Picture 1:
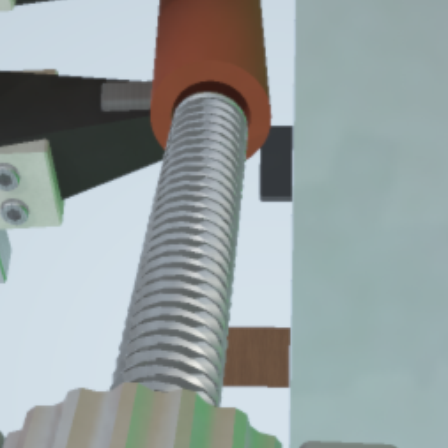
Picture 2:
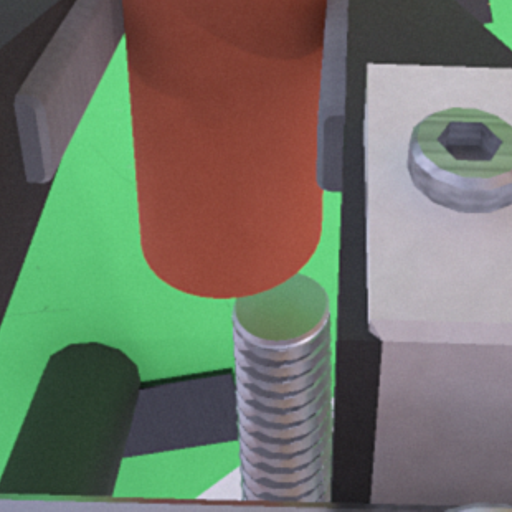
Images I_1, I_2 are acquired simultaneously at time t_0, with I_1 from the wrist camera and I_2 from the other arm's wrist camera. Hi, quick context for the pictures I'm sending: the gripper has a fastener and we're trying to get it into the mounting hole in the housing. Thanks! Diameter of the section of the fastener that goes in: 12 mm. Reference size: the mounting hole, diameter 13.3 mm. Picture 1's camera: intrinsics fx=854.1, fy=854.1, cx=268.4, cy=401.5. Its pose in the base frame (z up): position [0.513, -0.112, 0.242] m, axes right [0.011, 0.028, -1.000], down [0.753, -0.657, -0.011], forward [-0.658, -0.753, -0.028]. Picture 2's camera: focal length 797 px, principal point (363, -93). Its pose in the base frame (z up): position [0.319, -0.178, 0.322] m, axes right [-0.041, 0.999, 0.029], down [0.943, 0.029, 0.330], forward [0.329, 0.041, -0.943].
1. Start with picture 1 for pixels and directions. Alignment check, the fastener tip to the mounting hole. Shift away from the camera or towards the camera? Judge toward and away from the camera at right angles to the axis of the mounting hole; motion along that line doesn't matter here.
away

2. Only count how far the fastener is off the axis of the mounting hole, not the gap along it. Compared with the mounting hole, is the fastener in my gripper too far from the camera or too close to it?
It's too close to the camera.

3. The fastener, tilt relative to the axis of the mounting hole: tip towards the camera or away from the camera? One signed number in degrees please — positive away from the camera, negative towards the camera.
2.2
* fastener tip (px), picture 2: (281, 304)
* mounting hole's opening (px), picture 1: (211, 118)
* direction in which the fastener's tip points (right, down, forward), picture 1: [0.04, -0.73, 0.69]
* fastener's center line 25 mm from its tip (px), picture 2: (286, 464)
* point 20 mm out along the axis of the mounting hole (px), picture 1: (211, 188)
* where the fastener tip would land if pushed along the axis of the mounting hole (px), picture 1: (210, 87)
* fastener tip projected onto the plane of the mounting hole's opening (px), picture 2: (281, 226)

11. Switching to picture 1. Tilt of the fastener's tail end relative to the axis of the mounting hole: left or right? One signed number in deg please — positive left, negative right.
4.8

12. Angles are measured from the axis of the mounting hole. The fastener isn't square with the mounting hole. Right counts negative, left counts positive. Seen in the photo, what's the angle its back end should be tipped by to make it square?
-4.8°
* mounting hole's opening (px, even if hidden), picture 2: (232, 225)
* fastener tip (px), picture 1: (210, 126)
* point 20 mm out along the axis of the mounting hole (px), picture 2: (235, 354)
